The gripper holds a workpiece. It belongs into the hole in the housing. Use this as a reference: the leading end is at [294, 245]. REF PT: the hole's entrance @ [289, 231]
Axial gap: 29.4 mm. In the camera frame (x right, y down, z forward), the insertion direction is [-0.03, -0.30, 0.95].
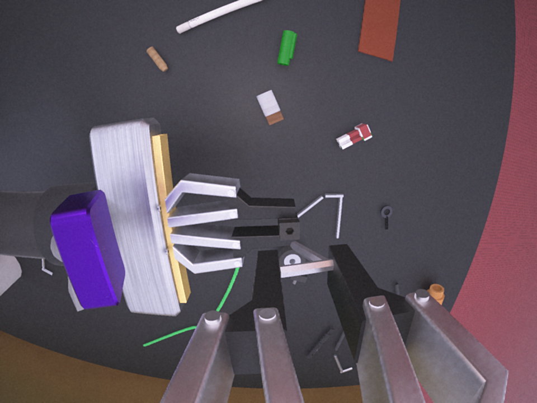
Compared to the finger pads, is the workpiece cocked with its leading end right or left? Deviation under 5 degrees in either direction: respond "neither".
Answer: Left

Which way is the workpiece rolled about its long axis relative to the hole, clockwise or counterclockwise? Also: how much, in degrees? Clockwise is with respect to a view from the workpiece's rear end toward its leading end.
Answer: Unclear from this view: probably between 8 degrees clockwise and 28 degrees counterclockwise. A closer look or another angle would help.

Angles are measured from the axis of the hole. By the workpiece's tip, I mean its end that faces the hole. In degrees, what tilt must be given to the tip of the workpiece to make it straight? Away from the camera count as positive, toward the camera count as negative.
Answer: -15°

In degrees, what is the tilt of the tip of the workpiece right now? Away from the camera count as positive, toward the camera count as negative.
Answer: +15°

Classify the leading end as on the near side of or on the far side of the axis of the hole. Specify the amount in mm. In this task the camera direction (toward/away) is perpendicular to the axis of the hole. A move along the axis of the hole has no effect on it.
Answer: 4.4 mm to the near side

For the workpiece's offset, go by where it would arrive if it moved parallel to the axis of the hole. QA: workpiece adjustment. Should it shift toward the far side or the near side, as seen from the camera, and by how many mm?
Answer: Far side, 4.4 mm
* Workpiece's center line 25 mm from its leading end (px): [306, 252]
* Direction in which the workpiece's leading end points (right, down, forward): [-0.15, -0.01, 0.99]
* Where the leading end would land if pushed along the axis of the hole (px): [289, 225]
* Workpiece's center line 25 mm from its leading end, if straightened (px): [299, 267]
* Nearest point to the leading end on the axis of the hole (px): [294, 251]
